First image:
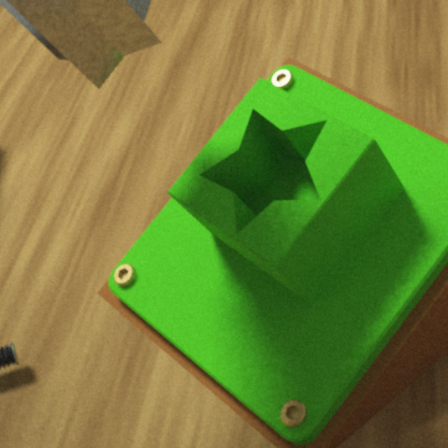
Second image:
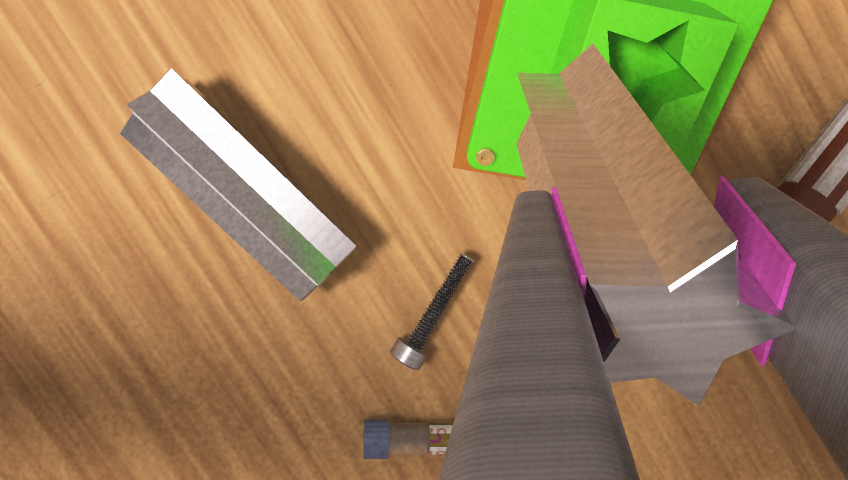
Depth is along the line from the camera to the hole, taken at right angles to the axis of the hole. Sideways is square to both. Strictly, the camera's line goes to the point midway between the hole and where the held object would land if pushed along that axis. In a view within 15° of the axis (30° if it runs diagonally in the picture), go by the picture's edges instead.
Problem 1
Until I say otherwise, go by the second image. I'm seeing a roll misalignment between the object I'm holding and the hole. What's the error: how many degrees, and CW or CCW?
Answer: 15° CCW

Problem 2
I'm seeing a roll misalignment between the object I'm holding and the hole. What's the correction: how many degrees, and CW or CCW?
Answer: 15° CW

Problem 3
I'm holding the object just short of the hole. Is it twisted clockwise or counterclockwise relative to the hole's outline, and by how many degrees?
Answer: Counterclockwise, 15 degrees.

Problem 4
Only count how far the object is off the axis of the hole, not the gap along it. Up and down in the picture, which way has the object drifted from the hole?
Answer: Up

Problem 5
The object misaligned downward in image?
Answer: No

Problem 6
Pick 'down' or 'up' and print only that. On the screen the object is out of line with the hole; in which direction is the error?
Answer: up

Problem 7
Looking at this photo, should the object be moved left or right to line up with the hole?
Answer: It should be moved right.

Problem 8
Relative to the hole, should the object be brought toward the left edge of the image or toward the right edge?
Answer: It should be brought toward the right edge.

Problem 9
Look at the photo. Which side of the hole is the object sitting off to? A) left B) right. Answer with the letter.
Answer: A
